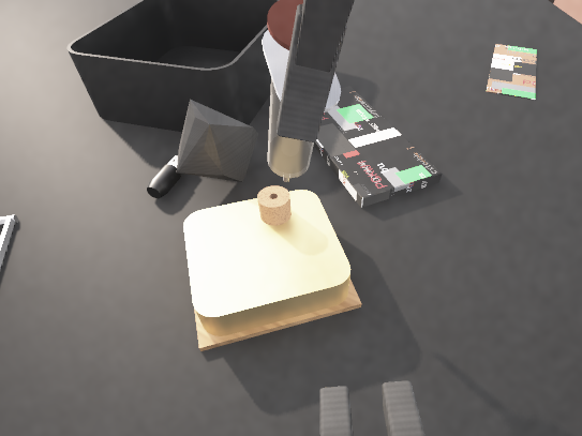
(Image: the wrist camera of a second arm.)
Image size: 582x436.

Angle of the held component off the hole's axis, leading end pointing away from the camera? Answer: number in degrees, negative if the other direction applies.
19

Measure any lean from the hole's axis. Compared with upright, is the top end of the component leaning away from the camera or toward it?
toward

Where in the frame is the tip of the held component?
[286, 179]

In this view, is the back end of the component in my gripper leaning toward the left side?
No

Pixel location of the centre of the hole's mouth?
[273, 196]

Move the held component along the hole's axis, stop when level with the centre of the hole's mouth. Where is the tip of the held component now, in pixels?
[287, 196]

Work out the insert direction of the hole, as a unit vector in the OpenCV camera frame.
[0.00, 0.64, 0.76]

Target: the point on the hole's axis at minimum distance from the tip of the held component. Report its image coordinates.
[271, 179]

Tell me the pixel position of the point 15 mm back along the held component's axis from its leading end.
[288, 161]

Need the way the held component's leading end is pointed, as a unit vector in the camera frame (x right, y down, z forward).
[-0.15, 0.38, 0.91]

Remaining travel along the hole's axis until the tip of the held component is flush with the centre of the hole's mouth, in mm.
10.7 mm
